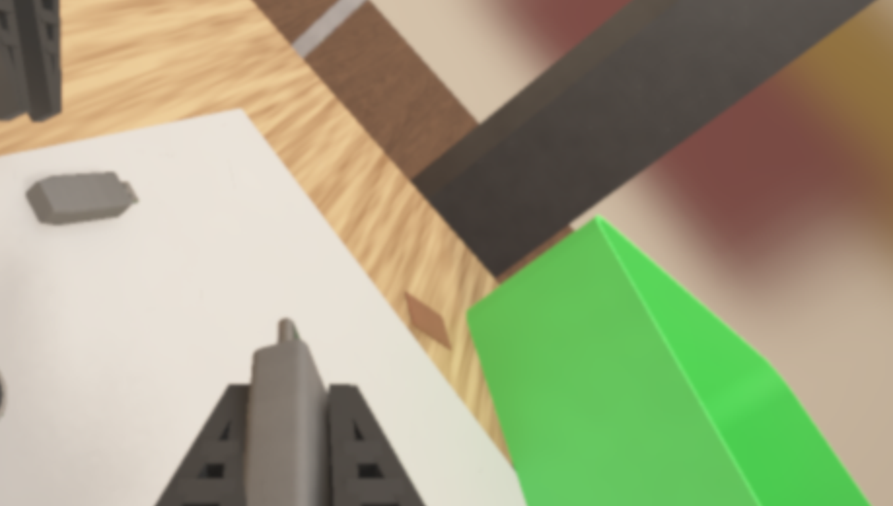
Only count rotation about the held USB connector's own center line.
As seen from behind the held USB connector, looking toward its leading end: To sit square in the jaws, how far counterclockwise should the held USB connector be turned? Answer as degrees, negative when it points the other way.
-18
